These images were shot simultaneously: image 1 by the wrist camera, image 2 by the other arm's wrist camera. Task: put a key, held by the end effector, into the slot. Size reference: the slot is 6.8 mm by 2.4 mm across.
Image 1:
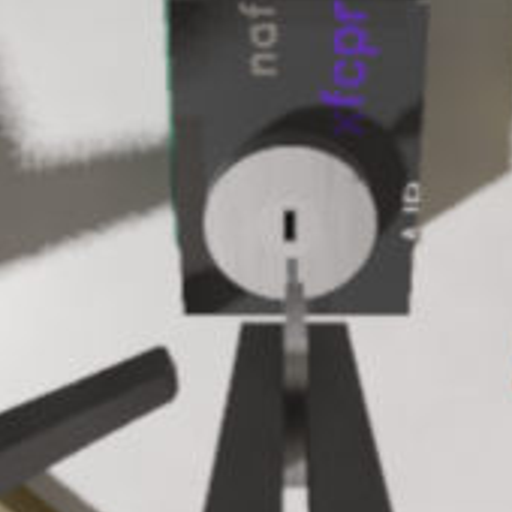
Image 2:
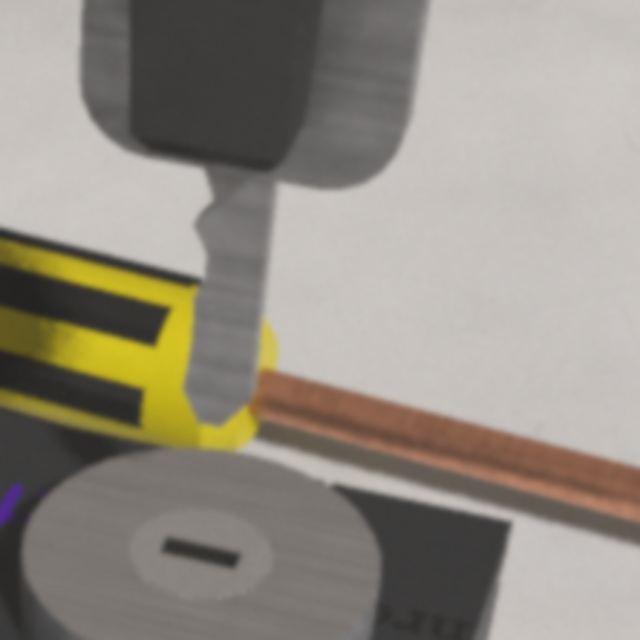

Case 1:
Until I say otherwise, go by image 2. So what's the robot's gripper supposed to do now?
It's lined up and straight, so slide it straight in.
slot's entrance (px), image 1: (290, 225)
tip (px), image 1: (292, 262)
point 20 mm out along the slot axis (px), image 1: (291, 281)
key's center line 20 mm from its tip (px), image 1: (293, 327)
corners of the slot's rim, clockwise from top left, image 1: (283, 208), (297, 208), (296, 242), (283, 242)
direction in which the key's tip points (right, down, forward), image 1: [0.00, -0.56, 0.83]
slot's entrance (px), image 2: (200, 553)
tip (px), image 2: (212, 419)
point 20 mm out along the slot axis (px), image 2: (218, 355)
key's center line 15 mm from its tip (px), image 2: (227, 258)
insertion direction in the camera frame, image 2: [0.02, 0.72, 0.69]
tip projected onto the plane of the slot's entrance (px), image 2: (200, 551)
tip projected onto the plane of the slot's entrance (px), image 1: (291, 225)
